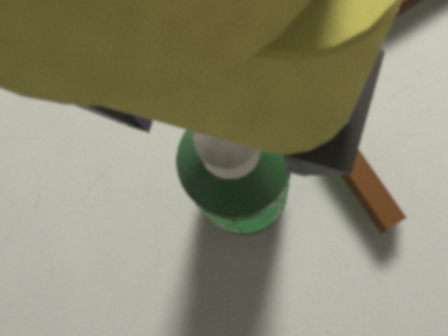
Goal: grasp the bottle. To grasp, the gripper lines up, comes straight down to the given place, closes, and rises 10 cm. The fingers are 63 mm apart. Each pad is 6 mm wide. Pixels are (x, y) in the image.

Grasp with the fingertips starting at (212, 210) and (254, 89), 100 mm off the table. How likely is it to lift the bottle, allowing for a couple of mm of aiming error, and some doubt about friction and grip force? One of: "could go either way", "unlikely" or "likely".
likely
